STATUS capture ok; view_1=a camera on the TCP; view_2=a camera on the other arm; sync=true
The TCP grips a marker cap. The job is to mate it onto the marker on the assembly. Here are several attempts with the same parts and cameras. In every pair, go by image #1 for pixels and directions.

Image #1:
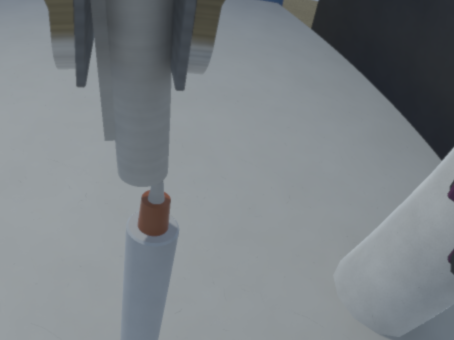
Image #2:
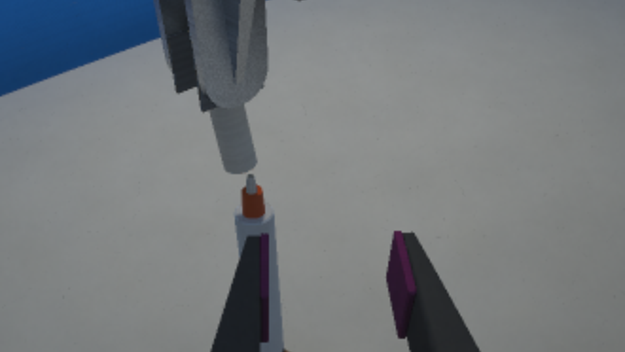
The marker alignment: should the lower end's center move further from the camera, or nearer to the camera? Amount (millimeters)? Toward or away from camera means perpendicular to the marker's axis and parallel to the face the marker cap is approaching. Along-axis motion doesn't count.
1.5 mm further
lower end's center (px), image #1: (142, 170)

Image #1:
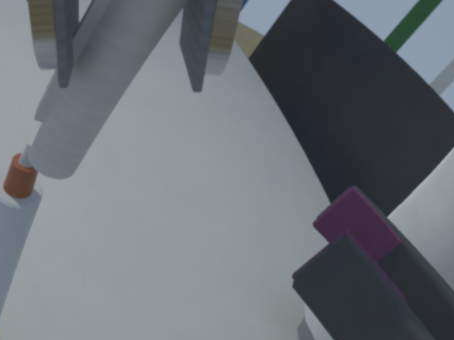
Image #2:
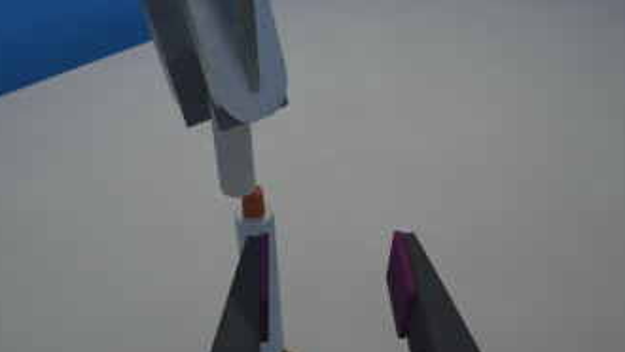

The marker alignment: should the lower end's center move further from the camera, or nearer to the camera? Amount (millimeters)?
8.2 mm further
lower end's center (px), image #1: (51, 161)

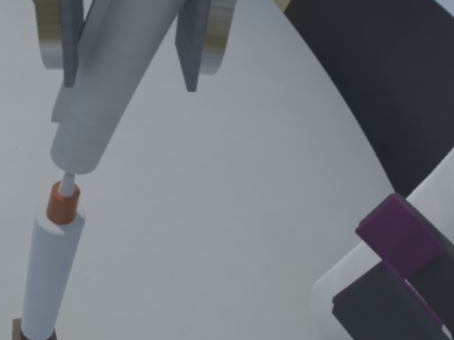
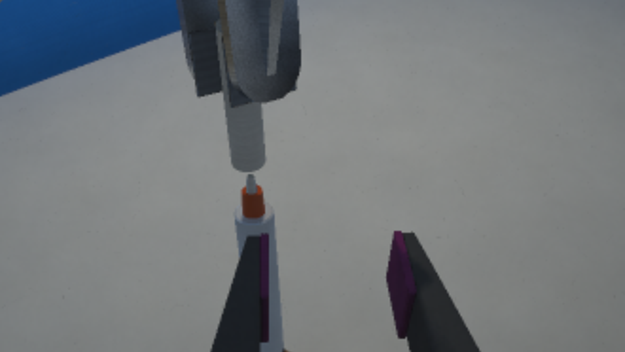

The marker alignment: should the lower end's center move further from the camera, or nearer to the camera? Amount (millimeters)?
0.2 mm further
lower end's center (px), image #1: (74, 156)
